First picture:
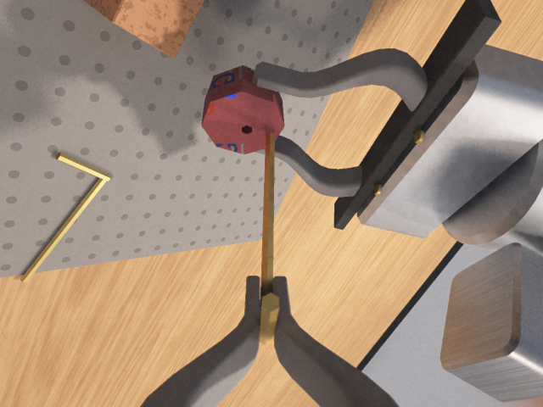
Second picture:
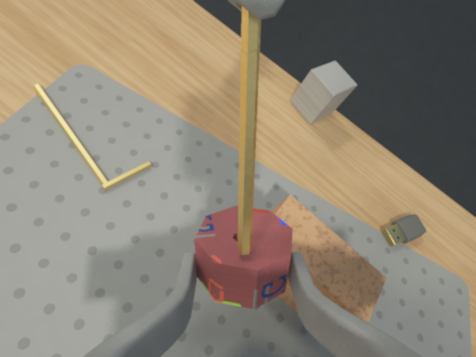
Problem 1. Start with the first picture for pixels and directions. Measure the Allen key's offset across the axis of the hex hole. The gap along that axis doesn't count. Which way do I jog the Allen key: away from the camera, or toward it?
toward
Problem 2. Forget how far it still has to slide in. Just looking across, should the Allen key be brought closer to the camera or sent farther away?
closer
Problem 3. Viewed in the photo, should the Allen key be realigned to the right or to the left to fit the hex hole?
Left
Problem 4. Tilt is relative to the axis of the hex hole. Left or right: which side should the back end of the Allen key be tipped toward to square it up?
Right
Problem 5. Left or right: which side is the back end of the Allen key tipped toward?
Left
